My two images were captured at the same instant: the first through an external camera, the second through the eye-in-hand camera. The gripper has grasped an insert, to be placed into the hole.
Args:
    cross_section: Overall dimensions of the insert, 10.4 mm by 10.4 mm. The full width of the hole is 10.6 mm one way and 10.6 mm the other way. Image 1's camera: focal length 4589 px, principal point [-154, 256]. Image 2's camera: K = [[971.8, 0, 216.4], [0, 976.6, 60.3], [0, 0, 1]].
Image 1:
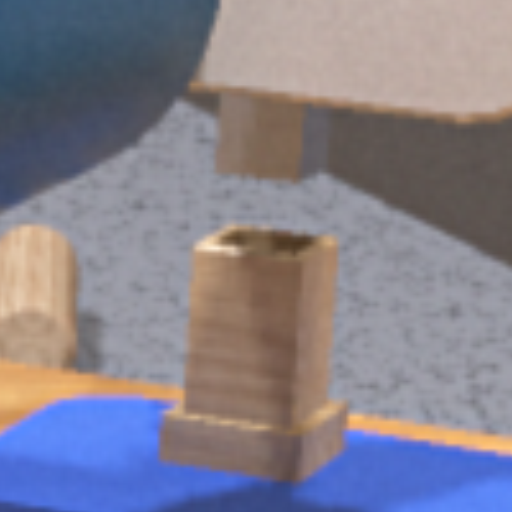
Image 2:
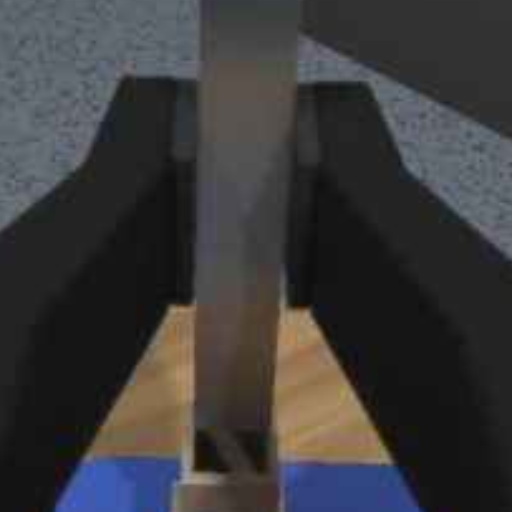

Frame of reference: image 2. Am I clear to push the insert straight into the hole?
Yes. It's lined up and straight, so push it straight in.
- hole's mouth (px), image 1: [266, 240]
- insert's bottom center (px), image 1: [270, 170]
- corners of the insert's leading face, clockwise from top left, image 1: [214, 172], [243, 157], [326, 168], [298, 183]
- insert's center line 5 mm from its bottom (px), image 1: [273, 129]
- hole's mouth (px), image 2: [230, 441]
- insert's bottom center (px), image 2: [232, 399]
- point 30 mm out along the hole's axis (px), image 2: [237, 279]
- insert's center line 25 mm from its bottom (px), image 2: [238, 257]
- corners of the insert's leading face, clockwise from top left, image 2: [196, 369], [269, 371], [271, 431], [193, 429]
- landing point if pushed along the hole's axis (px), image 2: [230, 441]
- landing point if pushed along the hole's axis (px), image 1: [266, 240]
